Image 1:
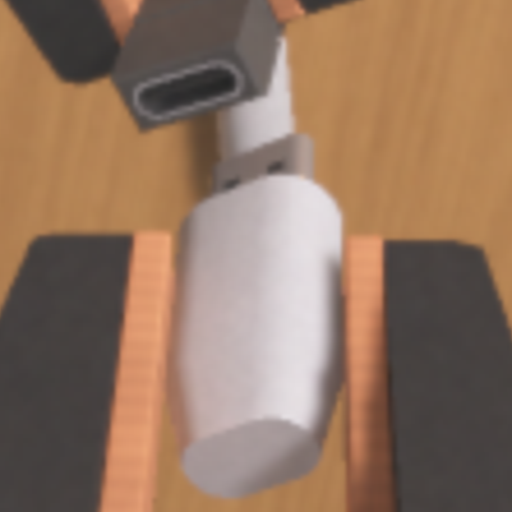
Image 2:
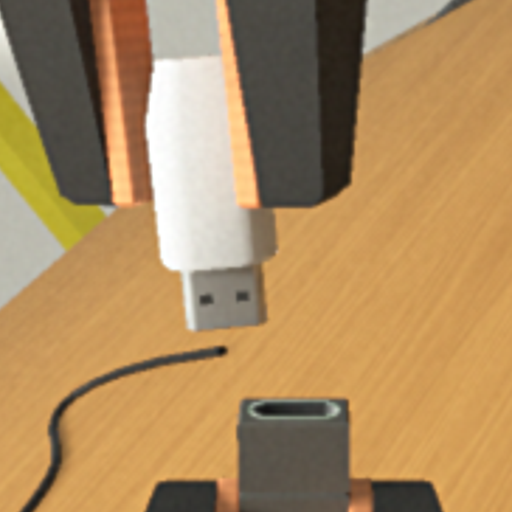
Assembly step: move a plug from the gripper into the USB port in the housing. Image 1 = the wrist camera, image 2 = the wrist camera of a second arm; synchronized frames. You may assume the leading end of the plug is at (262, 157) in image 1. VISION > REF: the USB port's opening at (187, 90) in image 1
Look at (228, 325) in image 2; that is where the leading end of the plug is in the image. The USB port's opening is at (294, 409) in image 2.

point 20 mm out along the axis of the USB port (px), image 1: (133, 258)
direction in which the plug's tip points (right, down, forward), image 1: [0.01, -0.54, 0.84]
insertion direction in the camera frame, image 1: [0.13, -0.47, 0.87]
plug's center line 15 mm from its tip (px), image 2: (213, 181)
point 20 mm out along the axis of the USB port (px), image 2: (292, 225)
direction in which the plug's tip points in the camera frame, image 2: [0.08, 0.97, 0.23]
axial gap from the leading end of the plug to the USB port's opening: 0.83 cm
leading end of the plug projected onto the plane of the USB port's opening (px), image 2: (230, 398)
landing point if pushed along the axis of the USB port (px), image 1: (277, 92)
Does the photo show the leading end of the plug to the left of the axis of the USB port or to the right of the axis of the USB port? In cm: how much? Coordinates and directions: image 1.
0.69 cm right
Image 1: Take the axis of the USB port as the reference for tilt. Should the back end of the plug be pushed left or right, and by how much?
Left, 7.7°
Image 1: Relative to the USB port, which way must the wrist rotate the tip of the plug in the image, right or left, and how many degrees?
Right, 7.7 degrees
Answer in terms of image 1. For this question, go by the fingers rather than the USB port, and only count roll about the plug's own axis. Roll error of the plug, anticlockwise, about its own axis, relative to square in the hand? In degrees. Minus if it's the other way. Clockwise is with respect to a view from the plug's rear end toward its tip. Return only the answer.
29.2
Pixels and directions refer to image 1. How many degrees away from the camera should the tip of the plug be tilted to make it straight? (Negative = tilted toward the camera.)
2.4°
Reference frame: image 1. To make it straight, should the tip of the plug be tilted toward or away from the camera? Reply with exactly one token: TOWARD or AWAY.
AWAY
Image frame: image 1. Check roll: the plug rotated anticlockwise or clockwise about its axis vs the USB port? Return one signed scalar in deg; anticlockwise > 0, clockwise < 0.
3.7
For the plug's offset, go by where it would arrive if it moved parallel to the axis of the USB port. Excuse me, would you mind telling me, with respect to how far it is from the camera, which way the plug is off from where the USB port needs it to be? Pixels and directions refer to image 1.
Too near the camera
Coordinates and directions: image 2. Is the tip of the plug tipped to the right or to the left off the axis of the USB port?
right
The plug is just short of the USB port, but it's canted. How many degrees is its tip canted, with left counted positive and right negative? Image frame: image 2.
-4.2°
